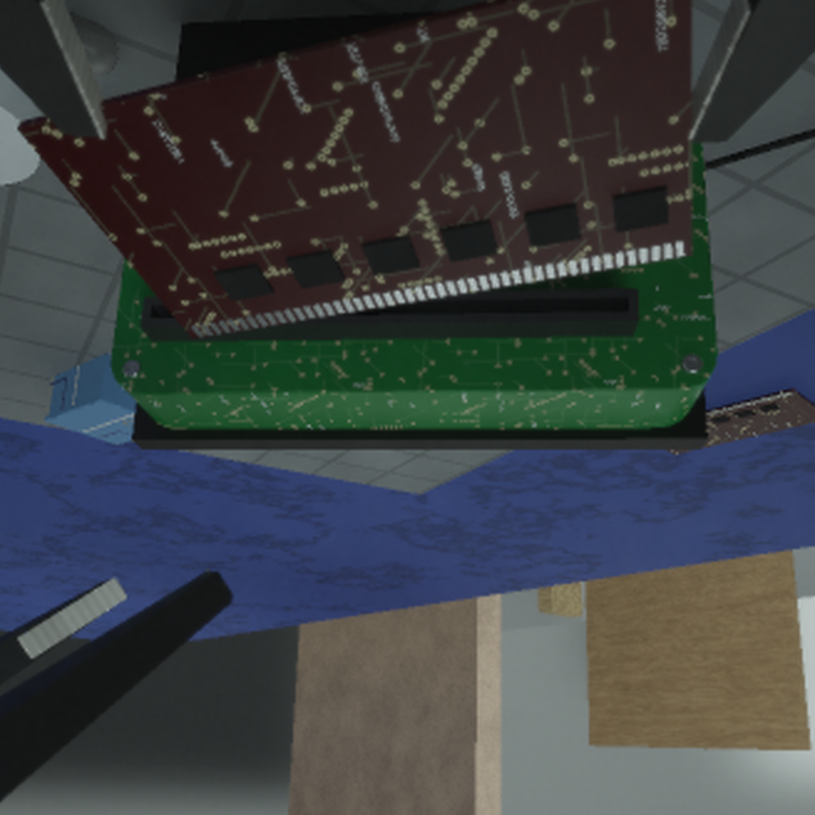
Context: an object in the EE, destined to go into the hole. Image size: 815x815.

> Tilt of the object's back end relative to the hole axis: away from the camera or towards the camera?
away
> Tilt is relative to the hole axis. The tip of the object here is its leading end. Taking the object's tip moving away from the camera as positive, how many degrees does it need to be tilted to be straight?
12°
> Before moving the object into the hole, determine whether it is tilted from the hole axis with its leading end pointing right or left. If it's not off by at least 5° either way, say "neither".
right
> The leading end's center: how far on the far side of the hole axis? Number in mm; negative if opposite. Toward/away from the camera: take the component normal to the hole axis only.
-6.3
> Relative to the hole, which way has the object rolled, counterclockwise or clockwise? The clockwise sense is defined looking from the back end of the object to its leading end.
counterclockwise
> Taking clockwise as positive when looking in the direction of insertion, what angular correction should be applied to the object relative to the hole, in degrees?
2°
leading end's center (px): (422, 297)
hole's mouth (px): (383, 307)
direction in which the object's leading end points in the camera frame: [0.29, 0.43, 0.86]
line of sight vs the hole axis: 29°
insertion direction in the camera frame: [0.09, 0.27, 0.96]
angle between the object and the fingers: 19°
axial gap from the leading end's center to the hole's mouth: 12.5 mm
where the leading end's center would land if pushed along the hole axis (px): (426, 328)
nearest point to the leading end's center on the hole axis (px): (376, 275)
